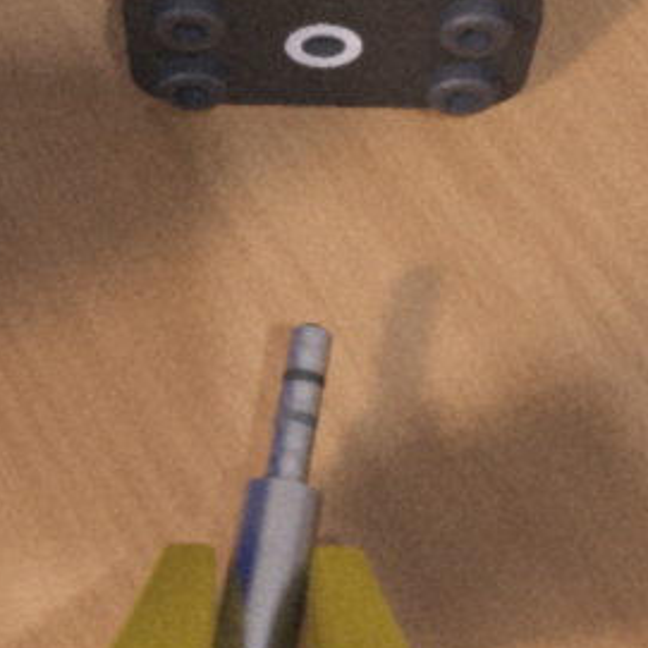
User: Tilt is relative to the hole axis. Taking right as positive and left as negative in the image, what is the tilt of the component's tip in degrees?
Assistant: 9°
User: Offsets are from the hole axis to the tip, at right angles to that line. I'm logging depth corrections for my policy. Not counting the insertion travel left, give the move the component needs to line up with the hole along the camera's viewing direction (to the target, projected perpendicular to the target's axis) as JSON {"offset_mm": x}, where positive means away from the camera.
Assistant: {"offset_mm": -1}
